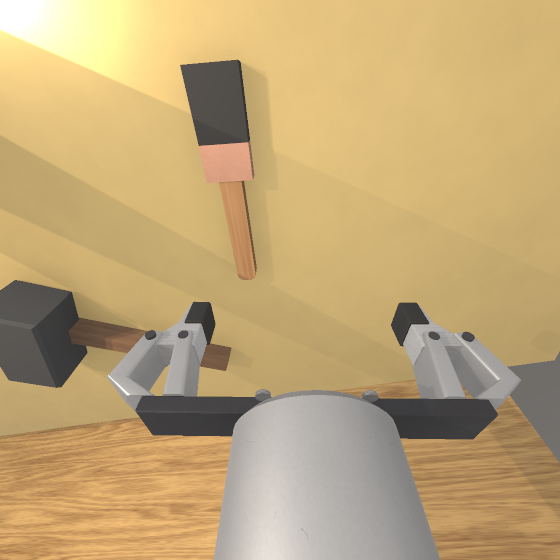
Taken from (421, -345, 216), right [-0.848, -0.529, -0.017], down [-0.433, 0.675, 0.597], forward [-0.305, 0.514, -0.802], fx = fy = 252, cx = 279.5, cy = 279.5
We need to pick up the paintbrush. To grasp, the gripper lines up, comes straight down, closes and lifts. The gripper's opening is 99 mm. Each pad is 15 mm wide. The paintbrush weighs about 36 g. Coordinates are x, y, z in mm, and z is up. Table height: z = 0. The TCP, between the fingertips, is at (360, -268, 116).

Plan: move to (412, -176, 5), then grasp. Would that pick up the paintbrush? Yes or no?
No

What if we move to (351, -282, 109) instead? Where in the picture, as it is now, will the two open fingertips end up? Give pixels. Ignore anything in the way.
(241, 296) and (420, 296)

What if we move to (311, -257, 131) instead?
(277, 376) and (447, 377)

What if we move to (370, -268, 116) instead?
(197, 306) and (381, 307)

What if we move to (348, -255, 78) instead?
(234, 294) and (373, 294)
